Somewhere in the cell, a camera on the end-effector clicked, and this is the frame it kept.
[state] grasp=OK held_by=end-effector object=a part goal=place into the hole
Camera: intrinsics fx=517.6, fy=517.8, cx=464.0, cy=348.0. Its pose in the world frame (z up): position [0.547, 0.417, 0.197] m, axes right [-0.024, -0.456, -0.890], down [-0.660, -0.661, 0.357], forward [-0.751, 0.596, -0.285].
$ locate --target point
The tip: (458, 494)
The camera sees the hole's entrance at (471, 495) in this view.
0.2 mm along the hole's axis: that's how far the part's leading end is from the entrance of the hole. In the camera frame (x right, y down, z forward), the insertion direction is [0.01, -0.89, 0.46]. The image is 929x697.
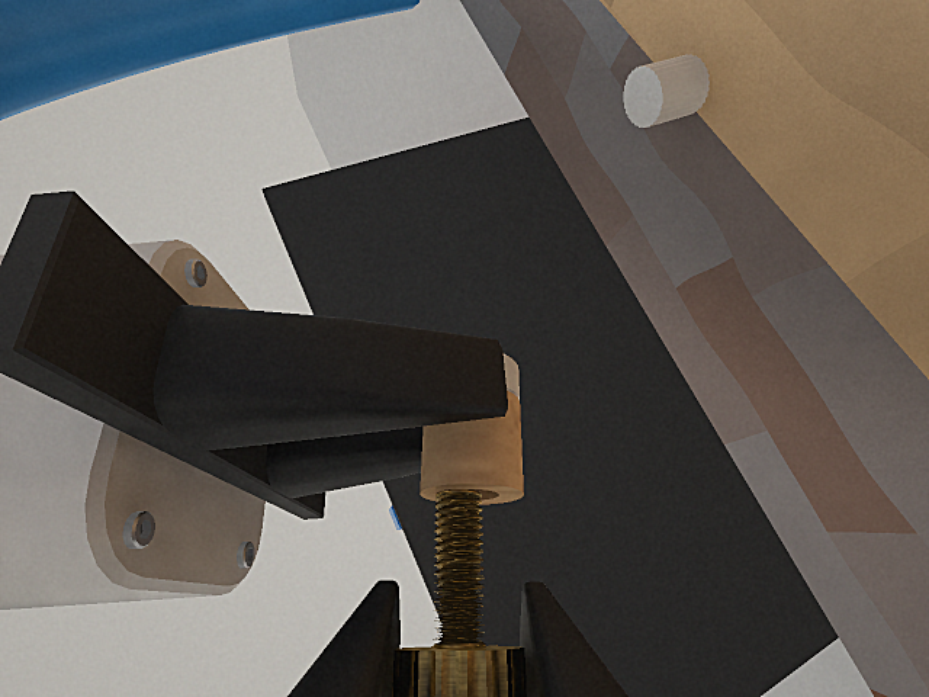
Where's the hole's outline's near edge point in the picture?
(472, 489)
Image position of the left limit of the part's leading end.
(435, 494)
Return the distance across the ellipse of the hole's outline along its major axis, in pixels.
54
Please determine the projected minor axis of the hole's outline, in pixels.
11
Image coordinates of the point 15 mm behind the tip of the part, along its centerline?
(459, 593)
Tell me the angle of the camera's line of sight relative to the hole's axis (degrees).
79
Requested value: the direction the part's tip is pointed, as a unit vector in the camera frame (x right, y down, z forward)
[-0.01, -0.88, 0.47]
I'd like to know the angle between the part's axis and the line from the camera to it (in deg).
78
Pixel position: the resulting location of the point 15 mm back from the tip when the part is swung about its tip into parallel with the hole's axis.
(457, 593)
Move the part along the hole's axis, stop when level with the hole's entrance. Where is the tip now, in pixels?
(458, 492)
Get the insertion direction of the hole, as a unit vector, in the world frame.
[0.24, 0.86, -0.46]
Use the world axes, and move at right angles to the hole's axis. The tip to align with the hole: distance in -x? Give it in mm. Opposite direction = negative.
1.9
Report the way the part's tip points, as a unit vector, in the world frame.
[0.23, 0.87, -0.44]
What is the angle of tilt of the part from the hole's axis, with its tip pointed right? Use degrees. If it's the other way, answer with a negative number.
-1
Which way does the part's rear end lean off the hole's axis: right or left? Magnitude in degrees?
1 degree right
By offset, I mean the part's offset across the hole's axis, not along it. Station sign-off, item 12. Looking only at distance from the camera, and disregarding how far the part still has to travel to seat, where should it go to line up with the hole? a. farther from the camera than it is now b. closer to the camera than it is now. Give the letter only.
a
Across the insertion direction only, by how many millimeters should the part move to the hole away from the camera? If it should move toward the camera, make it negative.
+1.9 mm
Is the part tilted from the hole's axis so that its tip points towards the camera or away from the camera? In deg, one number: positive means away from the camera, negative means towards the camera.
1
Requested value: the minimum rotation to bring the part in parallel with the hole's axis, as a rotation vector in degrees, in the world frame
[-1, 0, -1]
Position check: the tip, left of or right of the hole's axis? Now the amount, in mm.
2.2 mm left
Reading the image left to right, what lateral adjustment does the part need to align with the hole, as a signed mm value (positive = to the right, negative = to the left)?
+2.2 mm
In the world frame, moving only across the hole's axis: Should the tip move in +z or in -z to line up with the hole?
-z
